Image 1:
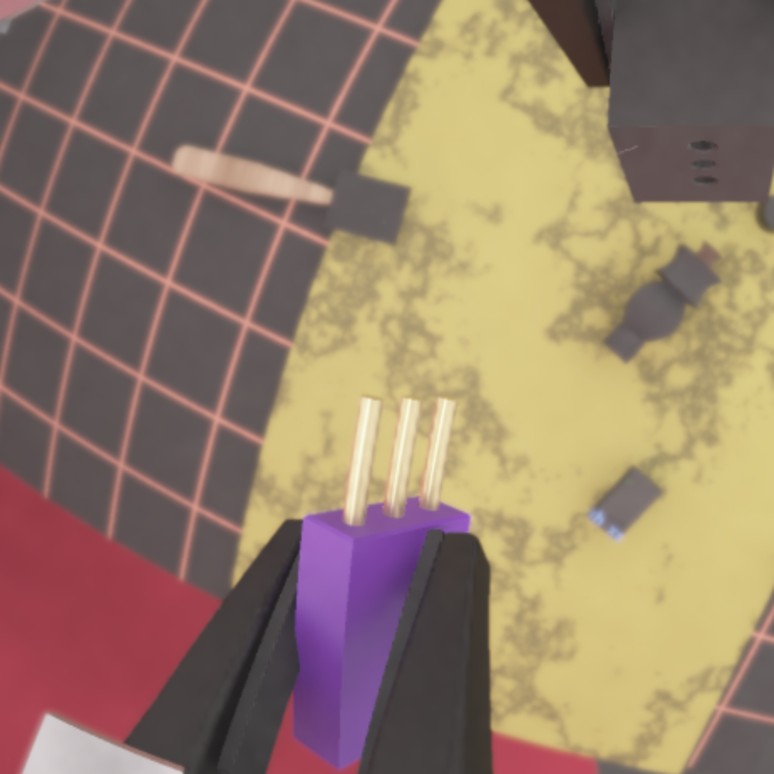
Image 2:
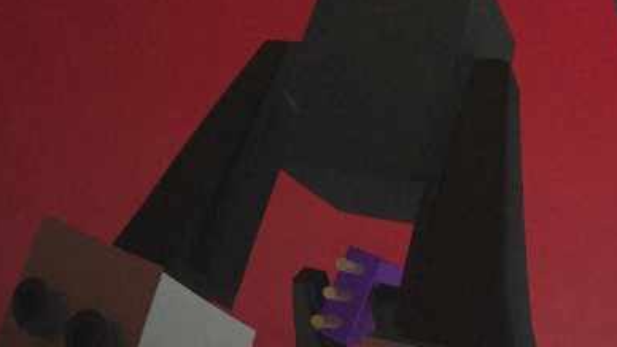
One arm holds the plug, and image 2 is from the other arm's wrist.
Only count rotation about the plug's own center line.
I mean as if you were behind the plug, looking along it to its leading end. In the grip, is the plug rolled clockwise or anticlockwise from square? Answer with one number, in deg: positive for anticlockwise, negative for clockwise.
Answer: 16
